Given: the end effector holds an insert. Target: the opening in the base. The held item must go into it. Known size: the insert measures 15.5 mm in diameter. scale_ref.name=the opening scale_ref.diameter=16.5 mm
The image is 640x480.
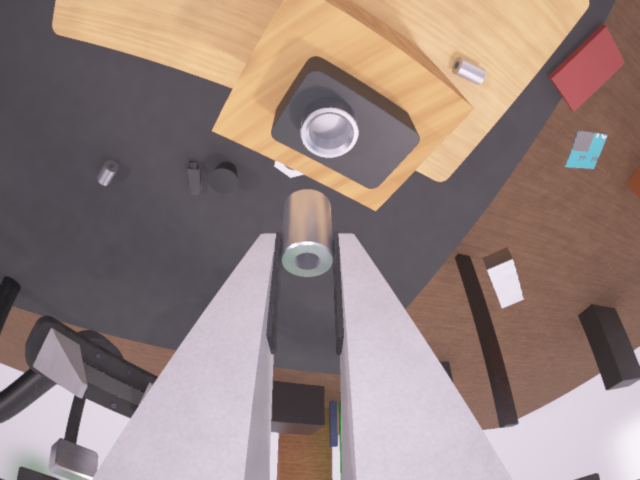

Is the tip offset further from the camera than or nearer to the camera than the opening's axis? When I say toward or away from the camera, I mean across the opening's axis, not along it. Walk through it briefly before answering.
Tip at [307, 207], opening at [329, 134]
Gap along the axis ≈ 36.1 mm
Pushed straight in, it lands at [309, 150]
Its miss has a component of 16.3 px further from the camera
Scale that way ≈ 2.1 px/mm
Offset = 16.3 / 2.1 = 7.8 mm
=> further

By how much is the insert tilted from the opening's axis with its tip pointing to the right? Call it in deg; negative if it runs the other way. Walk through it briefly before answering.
Tip at [307, 207]
20 mm back along its center line: [307, 252]
If it were straight, that would be at [306, 252]
The difference has a component of 1.2 px to the right
At about 3.41 px/mm, that's 1.2 / 3.41 = 0.4 mm
Its rear end leans asin(0.4 / 20) = 1° that way, so its tip points to the left
=> -1
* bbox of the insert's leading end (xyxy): [284, 189, 330, 224]
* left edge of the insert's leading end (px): [284, 208]
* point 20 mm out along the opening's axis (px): [331, 161]
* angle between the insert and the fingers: 1 degree
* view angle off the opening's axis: 29 degrees
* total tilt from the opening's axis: 1 degree
